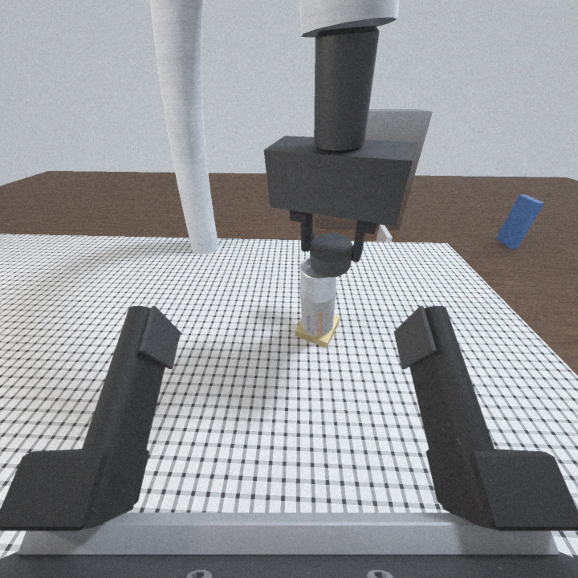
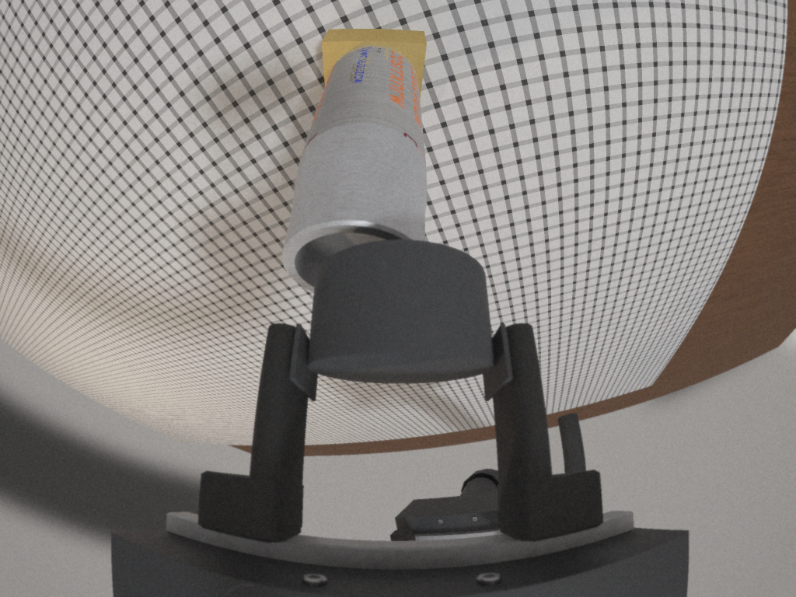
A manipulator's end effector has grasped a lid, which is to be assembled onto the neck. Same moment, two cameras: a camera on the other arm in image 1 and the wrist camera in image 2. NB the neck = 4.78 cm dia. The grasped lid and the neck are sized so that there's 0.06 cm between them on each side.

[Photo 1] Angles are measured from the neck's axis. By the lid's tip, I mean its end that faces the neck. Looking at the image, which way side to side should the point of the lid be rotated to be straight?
Left
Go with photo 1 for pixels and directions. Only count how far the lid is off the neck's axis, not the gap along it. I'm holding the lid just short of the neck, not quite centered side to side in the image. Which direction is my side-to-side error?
Rightward.
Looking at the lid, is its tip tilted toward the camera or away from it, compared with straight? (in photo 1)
away
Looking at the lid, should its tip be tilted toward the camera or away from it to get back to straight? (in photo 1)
toward
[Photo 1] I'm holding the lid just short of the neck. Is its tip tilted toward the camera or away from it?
Away from the camera.
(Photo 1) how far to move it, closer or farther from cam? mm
farther, 1 mm
